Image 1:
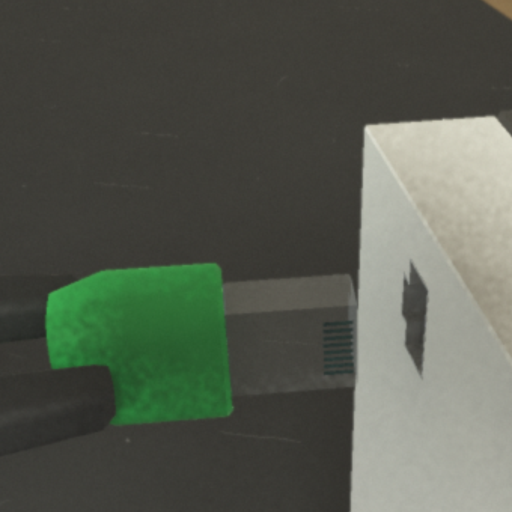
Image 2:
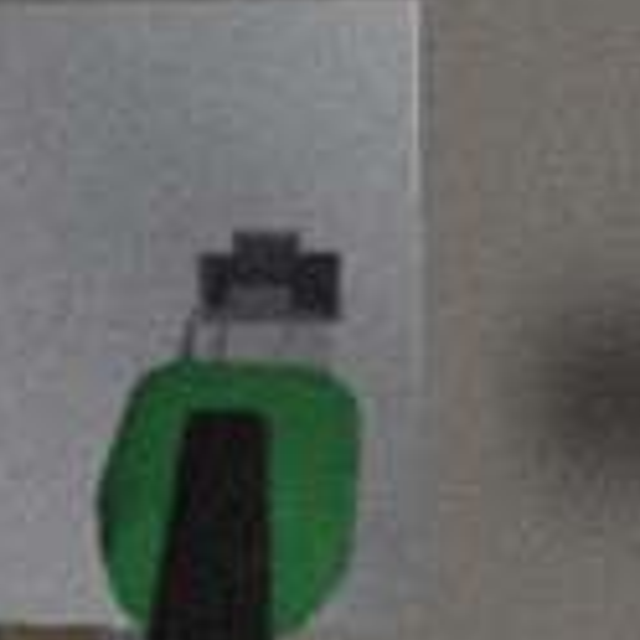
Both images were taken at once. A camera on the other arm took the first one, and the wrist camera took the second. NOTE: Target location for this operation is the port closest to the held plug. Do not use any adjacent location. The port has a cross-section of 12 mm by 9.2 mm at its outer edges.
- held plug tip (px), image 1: [354, 330]
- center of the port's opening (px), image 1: [416, 318]
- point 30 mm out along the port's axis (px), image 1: [165, 346]
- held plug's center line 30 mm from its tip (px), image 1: [96, 350]
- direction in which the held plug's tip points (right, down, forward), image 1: [0.99, -0.08, 0.11]
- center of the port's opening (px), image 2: [269, 288]
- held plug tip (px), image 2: [262, 344]
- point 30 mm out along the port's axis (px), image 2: [250, 502]
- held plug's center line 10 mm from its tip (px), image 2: [250, 401]
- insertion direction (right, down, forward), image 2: [0.02, -0.34, 0.94]
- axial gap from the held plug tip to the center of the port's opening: 8 mm
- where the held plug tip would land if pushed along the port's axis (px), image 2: [267, 295]
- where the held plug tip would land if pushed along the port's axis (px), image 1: [417, 323]
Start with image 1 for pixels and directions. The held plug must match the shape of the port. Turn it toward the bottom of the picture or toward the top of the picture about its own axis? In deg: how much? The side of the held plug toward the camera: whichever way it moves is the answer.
up, 1.9°
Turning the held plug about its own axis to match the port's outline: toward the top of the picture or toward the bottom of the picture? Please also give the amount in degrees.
up, 1.9°
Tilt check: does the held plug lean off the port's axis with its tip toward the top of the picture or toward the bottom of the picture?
down
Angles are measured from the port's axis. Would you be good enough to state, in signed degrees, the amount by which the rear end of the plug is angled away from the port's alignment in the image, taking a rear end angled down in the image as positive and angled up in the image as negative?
-1.9°
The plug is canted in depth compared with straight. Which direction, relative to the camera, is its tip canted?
Toward the camera
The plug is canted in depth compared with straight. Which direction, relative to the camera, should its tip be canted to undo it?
Away from the camera
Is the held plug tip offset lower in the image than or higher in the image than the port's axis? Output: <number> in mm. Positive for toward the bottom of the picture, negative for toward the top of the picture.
1
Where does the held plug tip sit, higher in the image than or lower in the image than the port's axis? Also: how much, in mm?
lower, 1 mm
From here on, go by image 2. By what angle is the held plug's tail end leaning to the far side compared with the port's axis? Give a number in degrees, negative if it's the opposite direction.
-6.4
